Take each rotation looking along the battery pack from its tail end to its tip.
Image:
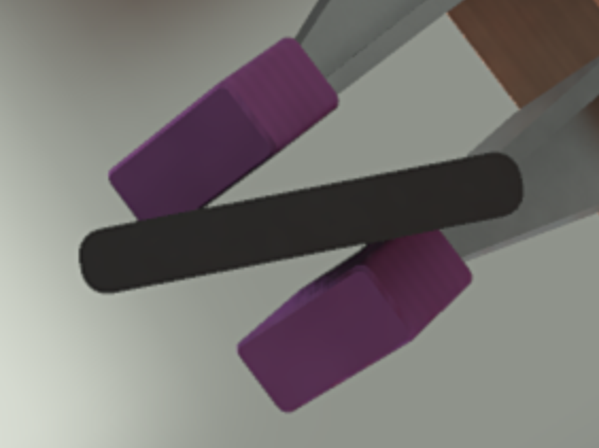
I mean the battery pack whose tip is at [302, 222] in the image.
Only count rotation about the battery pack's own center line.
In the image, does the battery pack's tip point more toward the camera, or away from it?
toward
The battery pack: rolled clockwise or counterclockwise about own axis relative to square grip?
counterclockwise
